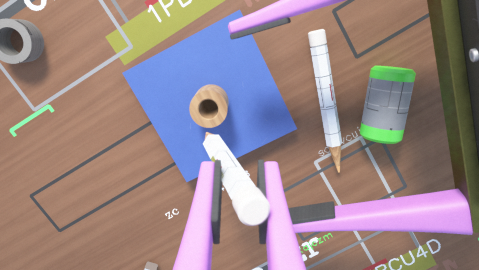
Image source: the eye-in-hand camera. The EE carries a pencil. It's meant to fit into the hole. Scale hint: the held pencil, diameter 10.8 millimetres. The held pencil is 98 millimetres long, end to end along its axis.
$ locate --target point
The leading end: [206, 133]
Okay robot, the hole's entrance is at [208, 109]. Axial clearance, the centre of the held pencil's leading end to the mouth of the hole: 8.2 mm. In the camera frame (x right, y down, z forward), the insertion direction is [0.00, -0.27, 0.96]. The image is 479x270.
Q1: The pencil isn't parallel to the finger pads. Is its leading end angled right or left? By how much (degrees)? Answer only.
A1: Left, 14 degrees
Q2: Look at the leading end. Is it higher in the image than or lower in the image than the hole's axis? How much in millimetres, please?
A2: Lower, 12.0 mm
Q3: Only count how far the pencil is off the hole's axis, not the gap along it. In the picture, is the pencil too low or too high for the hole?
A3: It's too low in the picture.
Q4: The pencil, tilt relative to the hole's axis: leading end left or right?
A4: Left
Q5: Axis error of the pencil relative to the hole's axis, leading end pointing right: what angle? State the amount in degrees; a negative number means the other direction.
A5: -14
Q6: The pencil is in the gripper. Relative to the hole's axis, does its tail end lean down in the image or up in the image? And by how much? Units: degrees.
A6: 0 degrees
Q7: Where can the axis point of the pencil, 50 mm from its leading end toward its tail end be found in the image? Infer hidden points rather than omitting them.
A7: [224, 162]
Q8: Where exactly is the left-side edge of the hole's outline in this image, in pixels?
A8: [198, 109]
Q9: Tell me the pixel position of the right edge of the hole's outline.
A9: [218, 109]
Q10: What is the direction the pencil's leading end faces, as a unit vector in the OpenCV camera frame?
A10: [-0.24, -0.26, 0.94]
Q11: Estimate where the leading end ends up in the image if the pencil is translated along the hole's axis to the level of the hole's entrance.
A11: [208, 129]
